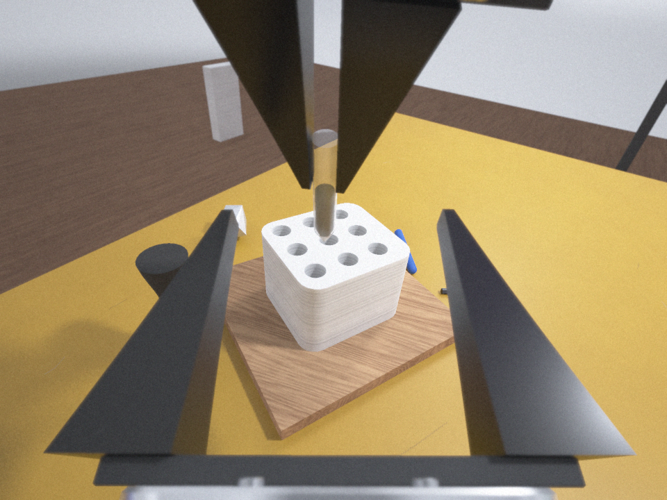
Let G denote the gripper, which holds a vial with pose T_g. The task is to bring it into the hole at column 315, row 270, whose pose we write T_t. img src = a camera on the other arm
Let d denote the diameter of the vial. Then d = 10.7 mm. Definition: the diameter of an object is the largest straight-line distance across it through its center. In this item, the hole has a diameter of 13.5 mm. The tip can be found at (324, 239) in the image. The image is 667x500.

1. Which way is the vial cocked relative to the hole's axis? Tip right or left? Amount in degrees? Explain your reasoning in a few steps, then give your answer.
Tip at (324, 239)
50 mm back along its center line: (325, 168)
If it were straight, that would be at (329, 147)
The difference has a component of 3.3 px left
At about 2.35 px/mm, that's 3.3 / 2.35 = 1.4 mm
Its tail end leans asin(1.4 / 50) = 2° that way, so its tip points right
Answer: Right, 2 degrees
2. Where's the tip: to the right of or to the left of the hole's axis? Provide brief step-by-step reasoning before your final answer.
Tip at (324, 239), hole at (315, 270)
Gap along the axis ≈ 32.5 mm
Pushed straight in, it lands at (322, 284)
Its miss has a component of 7.4 px right
Scale that way ≈ 1.69 px/mm
Offset = 7.4 / 1.69 = 4.4 mm
Answer: Right
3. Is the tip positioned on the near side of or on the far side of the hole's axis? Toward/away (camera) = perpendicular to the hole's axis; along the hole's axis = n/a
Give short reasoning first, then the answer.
Tip at (324, 239), hole at (315, 270)
Gap along the axis ≈ 32.5 mm
Pushed straight in, it lands at (322, 284)
Its miss has a component of 13.9 px to the near side
Scale that way ≈ 1.13 px/mm
Offset = 13.9 / 1.13 = 12.3 mm
Answer: Near side
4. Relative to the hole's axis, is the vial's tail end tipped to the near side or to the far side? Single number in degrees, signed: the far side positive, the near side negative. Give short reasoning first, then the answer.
If it were straight, the vial would be seen about 54° from end-on
It's seen about 35° from end-on
Its tail end leans 54 - 35 = 19° to the near side, so its tip points to the far side
Answer: -19
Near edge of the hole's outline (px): (314, 278)
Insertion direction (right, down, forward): [-0.06, 0.79, 0.61]
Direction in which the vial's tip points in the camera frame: [-0.03, 0.55, 0.83]
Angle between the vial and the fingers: 0 degrees
